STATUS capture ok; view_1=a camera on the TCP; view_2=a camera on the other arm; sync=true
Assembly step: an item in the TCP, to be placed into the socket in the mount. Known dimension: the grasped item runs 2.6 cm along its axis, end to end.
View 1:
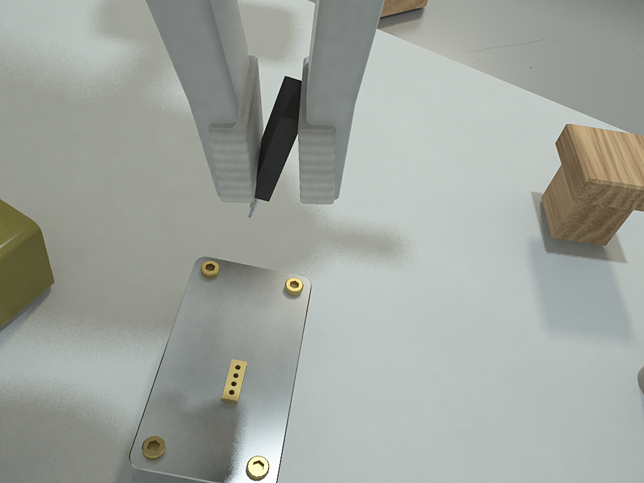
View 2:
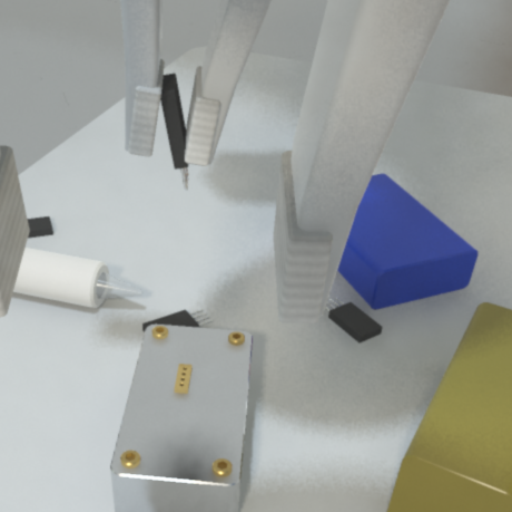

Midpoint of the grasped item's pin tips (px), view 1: [252, 201]
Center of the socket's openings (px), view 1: [234, 379]
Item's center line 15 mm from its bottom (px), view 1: [274, 145]
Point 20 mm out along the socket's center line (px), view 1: [239, 341]
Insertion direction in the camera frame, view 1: [-0.17, 0.64, 0.75]
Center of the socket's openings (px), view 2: [183, 376]
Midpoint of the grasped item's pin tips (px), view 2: [186, 182]
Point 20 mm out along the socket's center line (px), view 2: [183, 327]
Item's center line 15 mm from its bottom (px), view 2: [176, 126]
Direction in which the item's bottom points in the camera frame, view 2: [0.16, 0.74, 0.65]
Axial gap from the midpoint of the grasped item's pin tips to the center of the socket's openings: 68.7 mm
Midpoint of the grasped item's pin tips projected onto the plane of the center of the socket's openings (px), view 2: [186, 379]
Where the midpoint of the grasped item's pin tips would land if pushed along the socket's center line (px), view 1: [232, 374]

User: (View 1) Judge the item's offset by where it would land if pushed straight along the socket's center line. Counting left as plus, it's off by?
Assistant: 0.9 mm

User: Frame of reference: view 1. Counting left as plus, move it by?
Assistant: -0.9 mm

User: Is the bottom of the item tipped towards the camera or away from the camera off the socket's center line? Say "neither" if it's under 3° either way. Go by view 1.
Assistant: neither

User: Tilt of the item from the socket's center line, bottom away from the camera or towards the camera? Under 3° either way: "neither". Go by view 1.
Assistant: neither

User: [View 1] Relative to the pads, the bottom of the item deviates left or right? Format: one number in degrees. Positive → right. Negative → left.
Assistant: -19.4

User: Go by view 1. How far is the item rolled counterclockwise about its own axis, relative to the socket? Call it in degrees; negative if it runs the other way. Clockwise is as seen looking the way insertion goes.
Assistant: 5.9

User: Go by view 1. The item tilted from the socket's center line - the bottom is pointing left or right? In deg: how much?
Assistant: 10.1° left

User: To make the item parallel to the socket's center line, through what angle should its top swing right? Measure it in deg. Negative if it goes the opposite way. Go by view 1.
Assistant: -10.1

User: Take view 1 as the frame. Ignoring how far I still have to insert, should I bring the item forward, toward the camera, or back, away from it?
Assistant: I should bring it forward.

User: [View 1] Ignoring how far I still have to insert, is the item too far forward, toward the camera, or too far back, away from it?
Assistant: It's too far back.
